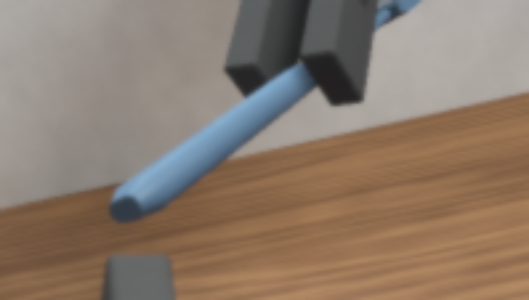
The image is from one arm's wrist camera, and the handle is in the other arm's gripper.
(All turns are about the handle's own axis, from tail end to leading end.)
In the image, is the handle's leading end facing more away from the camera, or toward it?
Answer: toward
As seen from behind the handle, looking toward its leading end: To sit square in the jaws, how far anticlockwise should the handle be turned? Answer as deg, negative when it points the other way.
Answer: 18
